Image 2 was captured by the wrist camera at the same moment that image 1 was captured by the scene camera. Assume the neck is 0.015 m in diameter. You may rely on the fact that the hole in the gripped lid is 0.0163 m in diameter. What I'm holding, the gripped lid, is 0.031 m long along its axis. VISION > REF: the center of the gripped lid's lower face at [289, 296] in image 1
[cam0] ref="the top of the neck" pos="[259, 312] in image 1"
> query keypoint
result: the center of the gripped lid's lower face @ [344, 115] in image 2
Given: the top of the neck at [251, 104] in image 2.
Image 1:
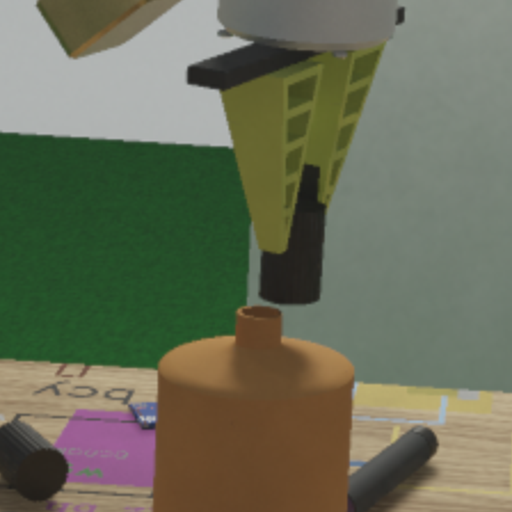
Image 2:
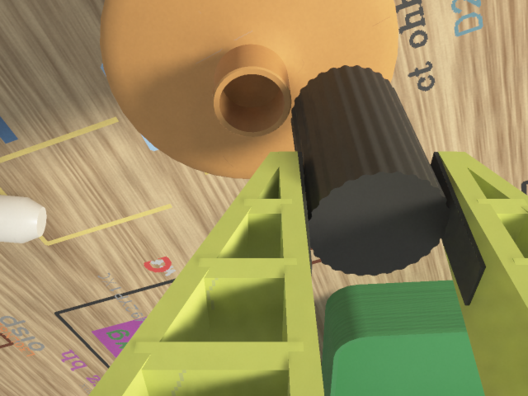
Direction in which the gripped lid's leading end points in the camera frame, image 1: [-0.08, 0.99, 0.15]
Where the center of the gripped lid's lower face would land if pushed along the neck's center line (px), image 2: [343, 112]
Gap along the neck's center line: 1.2 mm

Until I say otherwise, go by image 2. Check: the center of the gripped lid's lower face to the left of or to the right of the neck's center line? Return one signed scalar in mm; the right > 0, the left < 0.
16.8

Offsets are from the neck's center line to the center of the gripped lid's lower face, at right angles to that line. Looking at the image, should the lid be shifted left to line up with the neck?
Yes
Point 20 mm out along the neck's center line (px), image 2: [253, 166]

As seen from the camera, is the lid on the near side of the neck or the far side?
far

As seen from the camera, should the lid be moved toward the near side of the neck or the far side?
near
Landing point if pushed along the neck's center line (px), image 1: [289, 299]

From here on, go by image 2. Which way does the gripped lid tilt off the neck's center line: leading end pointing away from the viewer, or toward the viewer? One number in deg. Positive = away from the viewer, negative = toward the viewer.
-1
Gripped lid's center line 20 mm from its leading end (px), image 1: [293, 238]
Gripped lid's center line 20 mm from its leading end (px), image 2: [363, 180]
